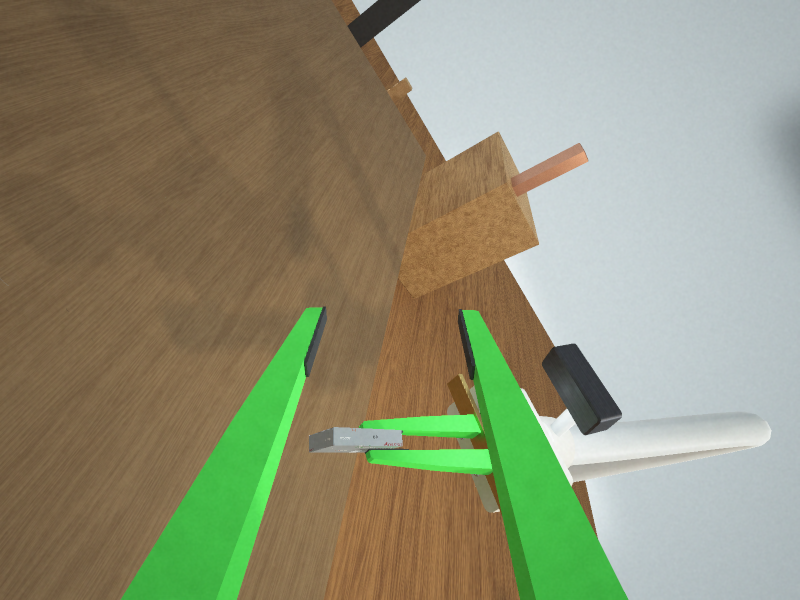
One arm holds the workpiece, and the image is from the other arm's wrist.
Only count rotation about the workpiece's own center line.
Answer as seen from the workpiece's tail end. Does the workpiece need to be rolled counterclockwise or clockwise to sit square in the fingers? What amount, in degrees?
18.3° clockwise
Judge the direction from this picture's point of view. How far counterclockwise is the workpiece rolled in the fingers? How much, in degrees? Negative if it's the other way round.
-18.3
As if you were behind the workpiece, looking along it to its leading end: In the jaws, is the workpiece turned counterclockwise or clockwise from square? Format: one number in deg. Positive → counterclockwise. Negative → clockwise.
+18.3
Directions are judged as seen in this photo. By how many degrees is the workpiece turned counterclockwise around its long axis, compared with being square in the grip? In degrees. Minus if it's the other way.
-18.3
